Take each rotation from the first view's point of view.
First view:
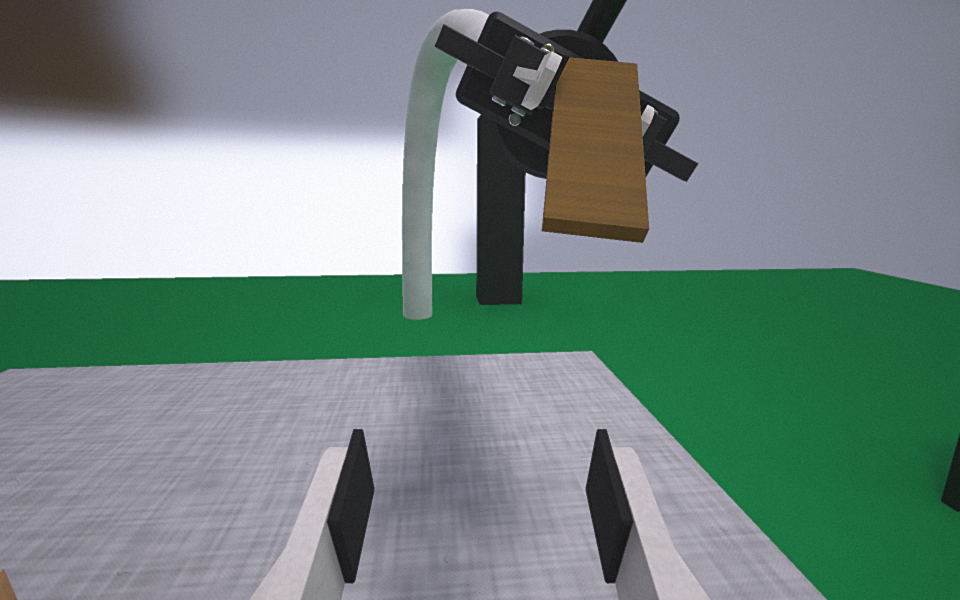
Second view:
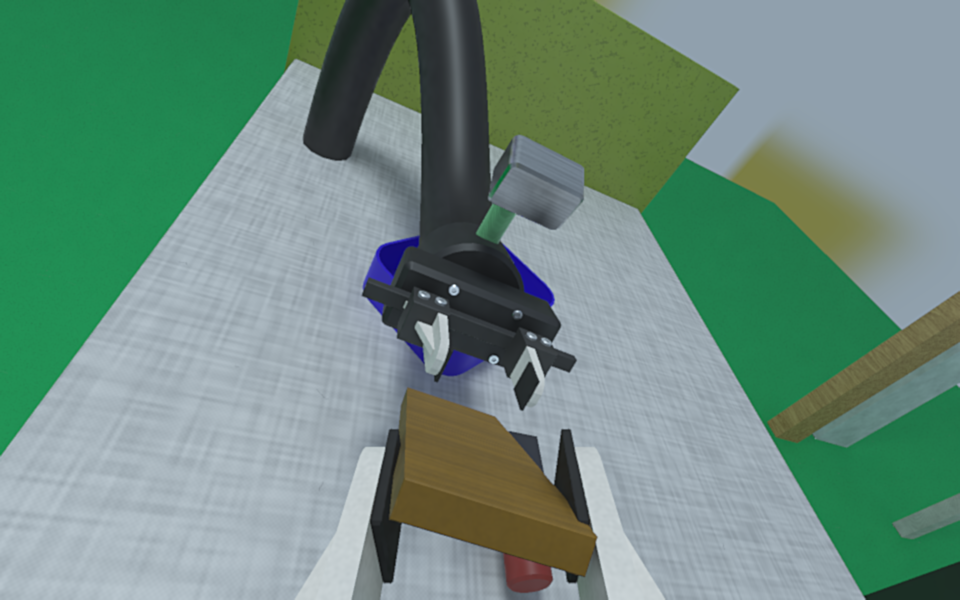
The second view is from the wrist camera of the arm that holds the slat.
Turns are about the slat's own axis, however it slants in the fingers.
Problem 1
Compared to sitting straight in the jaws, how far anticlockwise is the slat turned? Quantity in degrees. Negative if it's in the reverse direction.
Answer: 20
